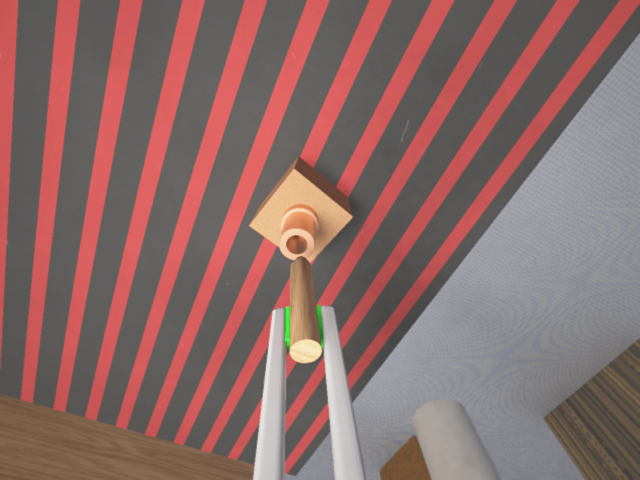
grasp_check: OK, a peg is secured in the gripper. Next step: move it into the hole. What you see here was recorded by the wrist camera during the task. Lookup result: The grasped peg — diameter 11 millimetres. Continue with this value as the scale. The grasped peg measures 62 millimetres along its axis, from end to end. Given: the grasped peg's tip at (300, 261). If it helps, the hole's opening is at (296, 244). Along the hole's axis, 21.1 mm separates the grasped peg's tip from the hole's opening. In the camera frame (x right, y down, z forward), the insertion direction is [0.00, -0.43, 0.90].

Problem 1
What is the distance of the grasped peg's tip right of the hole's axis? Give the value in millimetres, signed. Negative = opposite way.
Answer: 3

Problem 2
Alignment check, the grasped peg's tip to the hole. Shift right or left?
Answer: Left

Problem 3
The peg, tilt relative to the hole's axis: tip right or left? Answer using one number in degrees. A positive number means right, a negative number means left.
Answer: -5

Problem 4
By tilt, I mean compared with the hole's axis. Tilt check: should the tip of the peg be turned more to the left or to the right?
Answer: right

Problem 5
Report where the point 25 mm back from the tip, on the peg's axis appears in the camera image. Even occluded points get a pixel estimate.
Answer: (302, 289)

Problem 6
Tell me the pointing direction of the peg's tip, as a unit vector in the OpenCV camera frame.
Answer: [-0.08, -0.46, 0.88]

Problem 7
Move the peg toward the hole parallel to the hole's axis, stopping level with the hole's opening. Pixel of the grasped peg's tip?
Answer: (302, 244)

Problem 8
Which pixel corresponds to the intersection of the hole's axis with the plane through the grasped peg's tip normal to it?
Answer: (294, 262)
